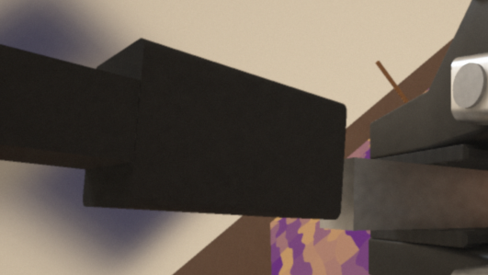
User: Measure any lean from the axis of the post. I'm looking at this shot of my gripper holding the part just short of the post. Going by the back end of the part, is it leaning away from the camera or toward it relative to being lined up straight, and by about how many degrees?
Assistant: Toward the camera, 10°
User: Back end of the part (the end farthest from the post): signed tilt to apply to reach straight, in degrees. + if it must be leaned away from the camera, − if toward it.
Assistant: 10°
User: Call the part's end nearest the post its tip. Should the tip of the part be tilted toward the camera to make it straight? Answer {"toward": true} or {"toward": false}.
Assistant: {"toward": true}
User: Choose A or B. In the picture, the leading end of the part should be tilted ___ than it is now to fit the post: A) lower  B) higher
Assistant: B
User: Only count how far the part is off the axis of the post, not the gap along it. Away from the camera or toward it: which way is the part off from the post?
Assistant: away
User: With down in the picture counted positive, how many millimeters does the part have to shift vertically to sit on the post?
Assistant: 3.2 mm
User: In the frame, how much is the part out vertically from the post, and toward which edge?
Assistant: 3.2 mm, toward the top edge
